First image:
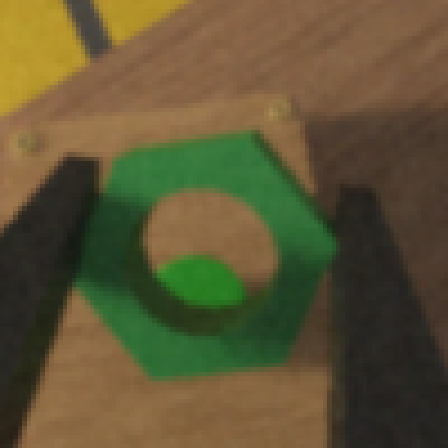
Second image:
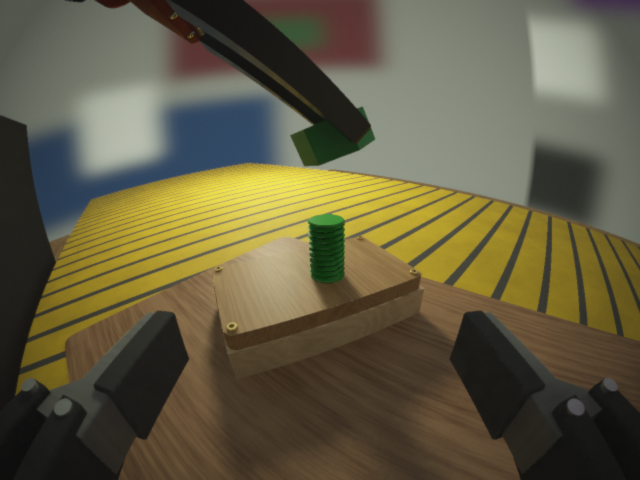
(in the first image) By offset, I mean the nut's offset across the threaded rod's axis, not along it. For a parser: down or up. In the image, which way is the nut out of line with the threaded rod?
up
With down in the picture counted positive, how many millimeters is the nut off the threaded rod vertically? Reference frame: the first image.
-7.2 mm
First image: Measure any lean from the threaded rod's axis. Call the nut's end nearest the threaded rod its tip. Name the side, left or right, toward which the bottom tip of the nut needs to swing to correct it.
left
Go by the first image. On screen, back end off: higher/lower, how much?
Lower, 21°
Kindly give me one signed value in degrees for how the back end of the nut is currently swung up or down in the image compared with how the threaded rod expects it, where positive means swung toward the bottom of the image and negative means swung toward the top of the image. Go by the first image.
+21°
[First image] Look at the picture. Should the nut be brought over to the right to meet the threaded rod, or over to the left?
left
